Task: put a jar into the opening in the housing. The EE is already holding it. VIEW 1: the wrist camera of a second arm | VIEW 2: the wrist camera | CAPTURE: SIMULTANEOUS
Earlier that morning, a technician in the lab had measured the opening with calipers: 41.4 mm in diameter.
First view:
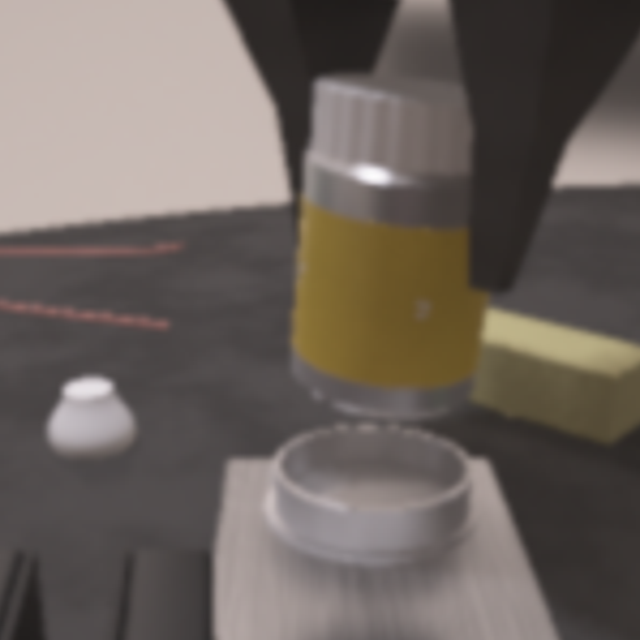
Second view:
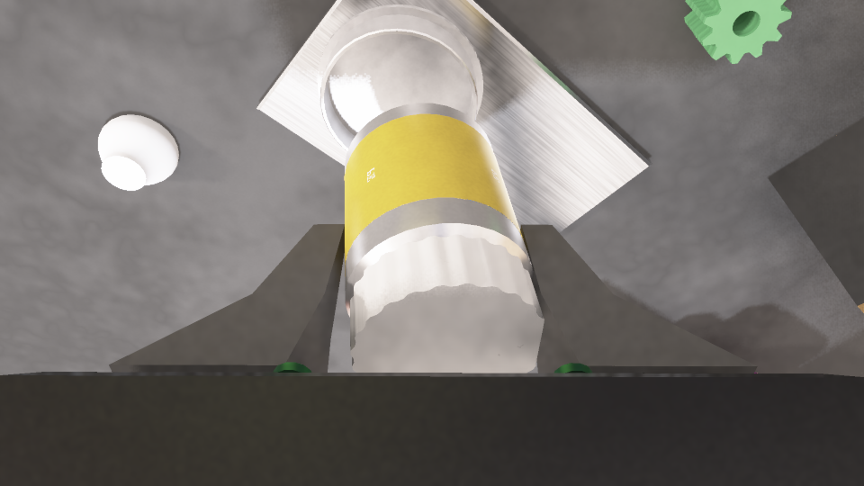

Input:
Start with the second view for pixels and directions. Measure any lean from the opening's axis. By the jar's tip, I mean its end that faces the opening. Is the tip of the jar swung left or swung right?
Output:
It's swung left.
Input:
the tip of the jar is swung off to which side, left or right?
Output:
left
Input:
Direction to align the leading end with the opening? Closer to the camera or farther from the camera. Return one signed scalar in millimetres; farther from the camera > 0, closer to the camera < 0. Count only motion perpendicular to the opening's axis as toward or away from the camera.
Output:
-3.8
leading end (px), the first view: [382, 380]
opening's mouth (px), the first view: [373, 463]
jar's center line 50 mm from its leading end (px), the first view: [408, 137]
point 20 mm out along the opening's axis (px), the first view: [376, 377]
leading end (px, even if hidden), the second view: [419, 165]
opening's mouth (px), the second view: [399, 106]
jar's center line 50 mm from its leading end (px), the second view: [443, 314]
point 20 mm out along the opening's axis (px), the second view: [395, 146]
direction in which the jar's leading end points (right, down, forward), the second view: [-0.11, -0.67, 0.74]
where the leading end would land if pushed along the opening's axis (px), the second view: [420, 120]
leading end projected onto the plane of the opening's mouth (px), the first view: [379, 478]
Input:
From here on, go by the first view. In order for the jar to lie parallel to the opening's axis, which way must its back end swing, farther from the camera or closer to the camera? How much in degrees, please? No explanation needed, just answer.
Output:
farther, 4.5 degrees
